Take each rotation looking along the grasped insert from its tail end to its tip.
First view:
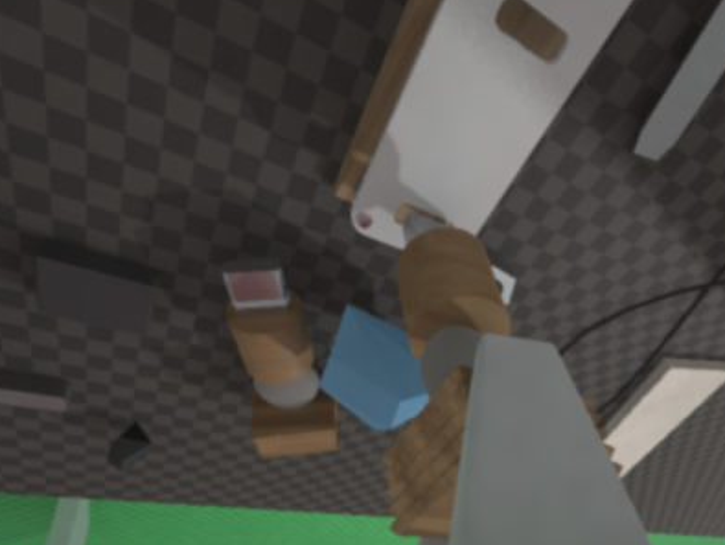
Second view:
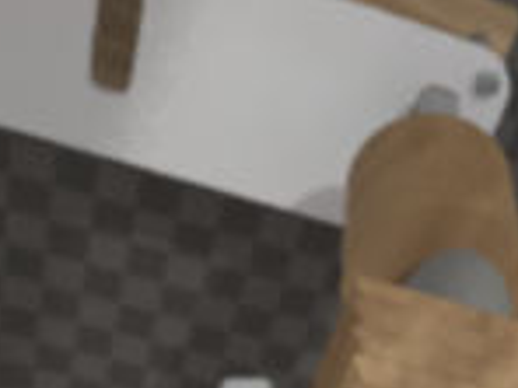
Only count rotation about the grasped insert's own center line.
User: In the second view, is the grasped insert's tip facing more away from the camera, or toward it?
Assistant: away

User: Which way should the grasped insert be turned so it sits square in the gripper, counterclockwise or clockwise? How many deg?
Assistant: counterclockwise, 19°

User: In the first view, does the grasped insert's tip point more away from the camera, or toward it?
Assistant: away
